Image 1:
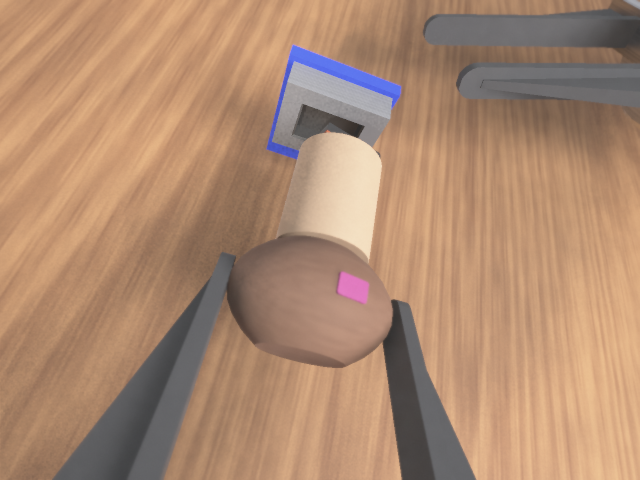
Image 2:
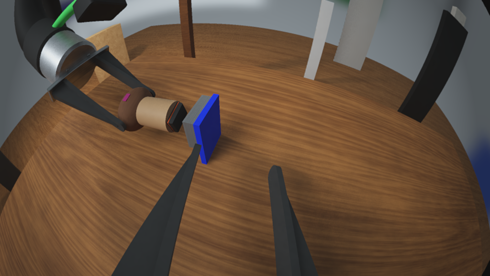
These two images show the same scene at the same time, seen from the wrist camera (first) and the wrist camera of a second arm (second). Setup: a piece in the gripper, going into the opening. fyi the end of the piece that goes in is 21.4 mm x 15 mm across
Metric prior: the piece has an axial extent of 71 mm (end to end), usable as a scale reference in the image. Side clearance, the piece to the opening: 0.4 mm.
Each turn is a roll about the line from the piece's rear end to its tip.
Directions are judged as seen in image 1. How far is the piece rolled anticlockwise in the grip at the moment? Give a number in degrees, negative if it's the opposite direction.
-16
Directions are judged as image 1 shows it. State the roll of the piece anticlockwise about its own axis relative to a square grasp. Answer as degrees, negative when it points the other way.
-16
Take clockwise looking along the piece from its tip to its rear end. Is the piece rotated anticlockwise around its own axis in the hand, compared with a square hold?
Yes
